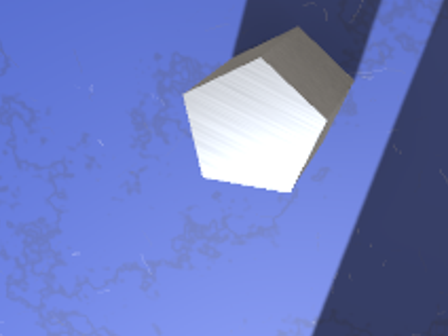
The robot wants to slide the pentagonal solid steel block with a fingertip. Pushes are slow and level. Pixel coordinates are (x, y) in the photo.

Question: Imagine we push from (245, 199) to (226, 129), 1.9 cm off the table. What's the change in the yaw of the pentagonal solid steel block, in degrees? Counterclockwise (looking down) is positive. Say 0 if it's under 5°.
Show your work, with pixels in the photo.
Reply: In the photo, it goes mostly up.
The center of mass is at (273, 107).
The push's line passes left of the center of mass.
Pushing up, left of the center of mass, turns it clockwise.
Answer: -23
